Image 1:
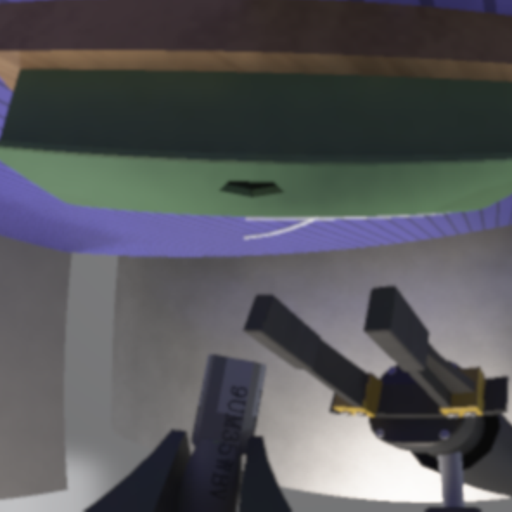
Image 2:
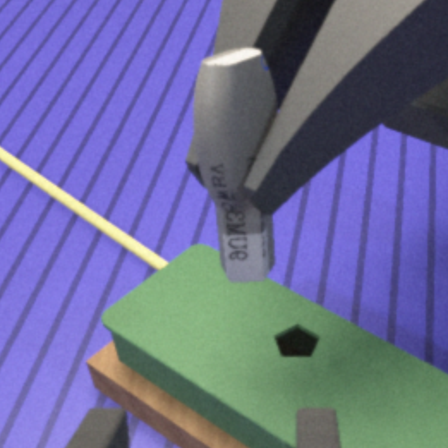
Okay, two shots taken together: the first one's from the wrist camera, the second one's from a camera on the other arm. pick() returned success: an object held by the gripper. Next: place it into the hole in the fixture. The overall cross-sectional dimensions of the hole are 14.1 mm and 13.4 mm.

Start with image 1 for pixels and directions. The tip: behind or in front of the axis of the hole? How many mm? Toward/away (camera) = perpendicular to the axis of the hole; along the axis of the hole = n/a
behind, 15.2 mm
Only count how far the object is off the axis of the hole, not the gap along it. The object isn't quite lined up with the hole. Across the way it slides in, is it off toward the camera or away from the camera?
away
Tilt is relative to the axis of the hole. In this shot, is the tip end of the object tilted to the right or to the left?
It's tilted to the right.
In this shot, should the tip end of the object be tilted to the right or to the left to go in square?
It should be tilted to the left.
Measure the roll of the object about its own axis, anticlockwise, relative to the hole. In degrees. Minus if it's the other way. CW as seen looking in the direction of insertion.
3
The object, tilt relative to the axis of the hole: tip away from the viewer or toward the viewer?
away
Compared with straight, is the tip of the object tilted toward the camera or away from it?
The tip is tilted 10° away from the camera.
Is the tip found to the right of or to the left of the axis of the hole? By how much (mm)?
left, 2.5 mm
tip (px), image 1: (236, 358)
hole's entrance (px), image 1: (251, 189)
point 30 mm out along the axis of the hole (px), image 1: (249, 335)
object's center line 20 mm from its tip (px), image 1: (221, 440)
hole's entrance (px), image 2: (296, 341)
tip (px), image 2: (247, 270)
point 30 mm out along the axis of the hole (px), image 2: (295, 265)
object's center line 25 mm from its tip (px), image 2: (240, 175)
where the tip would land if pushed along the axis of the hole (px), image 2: (255, 367)
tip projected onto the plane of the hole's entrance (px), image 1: (239, 205)
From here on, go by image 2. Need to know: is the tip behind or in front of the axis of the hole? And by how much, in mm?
in front, 9.2 mm
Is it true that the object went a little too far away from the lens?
No
